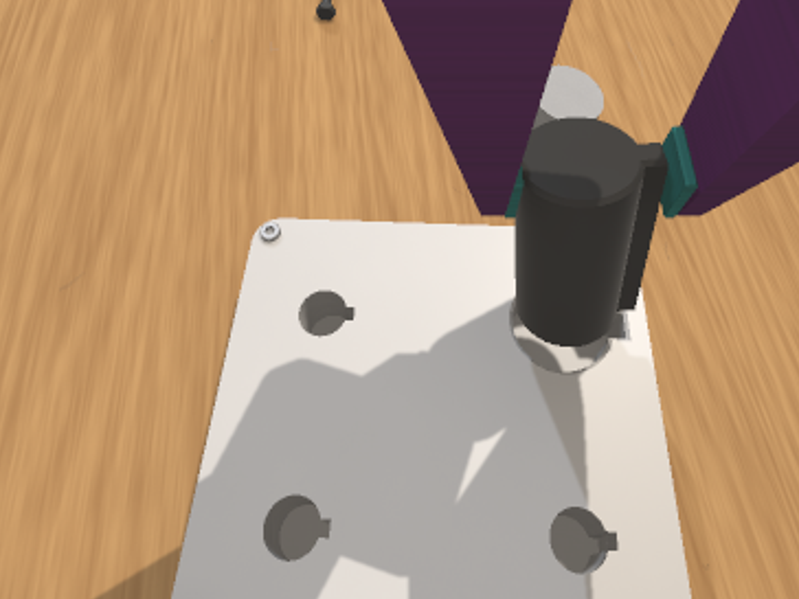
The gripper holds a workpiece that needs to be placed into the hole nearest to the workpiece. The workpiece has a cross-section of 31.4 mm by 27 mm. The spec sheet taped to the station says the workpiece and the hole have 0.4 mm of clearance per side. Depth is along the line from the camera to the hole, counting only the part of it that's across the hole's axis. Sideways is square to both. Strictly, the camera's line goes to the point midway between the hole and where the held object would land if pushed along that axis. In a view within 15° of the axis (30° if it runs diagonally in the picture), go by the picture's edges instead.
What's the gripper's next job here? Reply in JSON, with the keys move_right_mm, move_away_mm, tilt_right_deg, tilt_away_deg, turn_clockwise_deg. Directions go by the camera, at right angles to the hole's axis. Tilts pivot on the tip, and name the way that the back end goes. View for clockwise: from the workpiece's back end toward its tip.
{"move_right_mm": 1.0, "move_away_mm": -0.5, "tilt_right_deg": 10, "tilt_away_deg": -6, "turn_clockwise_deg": 2}
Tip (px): (565, 304)
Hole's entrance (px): (561, 321)
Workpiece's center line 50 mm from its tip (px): (576, 178)
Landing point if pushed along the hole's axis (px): (558, 318)
